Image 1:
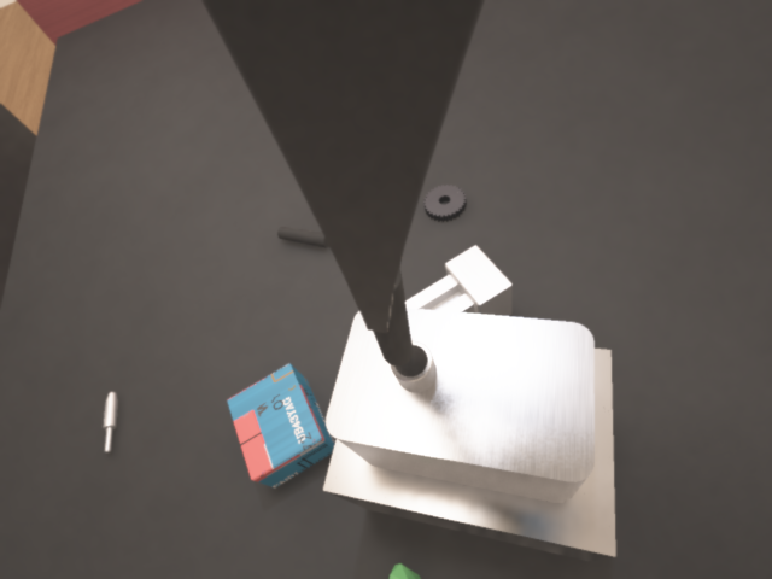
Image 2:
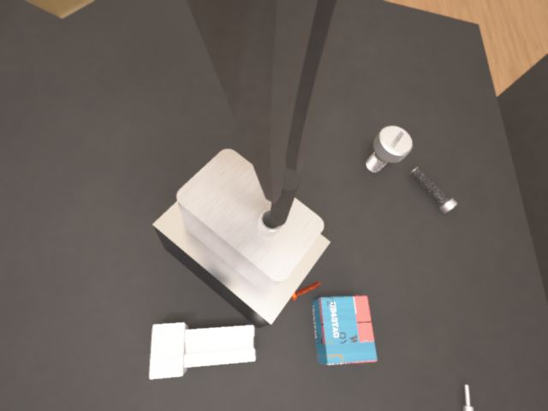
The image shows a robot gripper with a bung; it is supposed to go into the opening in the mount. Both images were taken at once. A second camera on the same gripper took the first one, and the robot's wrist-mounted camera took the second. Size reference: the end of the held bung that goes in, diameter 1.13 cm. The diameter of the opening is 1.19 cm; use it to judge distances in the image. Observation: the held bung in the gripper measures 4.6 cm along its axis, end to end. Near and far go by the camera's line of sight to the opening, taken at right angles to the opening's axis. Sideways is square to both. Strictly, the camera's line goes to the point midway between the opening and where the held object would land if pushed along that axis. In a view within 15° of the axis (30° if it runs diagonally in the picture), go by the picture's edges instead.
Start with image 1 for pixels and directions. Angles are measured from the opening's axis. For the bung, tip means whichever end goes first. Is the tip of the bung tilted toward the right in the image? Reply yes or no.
no

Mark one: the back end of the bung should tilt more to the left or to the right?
left

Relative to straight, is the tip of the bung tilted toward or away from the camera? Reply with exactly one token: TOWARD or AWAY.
AWAY

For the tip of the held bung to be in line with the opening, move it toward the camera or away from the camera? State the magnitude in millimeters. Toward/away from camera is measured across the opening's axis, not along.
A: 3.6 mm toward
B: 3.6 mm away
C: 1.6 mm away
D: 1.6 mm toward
D

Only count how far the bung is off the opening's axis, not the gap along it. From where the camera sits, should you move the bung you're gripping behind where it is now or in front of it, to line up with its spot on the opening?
In front
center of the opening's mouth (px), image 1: (410,360)
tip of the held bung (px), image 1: (397,351)
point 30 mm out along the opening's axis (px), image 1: (391,320)
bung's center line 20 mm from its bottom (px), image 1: (390,323)
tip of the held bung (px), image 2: (278,218)
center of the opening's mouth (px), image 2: (271,219)
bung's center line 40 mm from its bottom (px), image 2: (286,184)
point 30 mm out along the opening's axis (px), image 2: (281,199)
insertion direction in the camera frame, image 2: [-0.18, 0.39, 0.91]
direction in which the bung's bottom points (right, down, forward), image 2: [-0.09, 0.44, 0.90]
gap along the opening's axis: 7.4 mm
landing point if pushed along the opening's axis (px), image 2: (275,222)
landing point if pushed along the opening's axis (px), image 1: (402,360)

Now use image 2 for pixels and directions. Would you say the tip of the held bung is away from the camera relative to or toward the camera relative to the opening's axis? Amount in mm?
toward, 0.4 mm
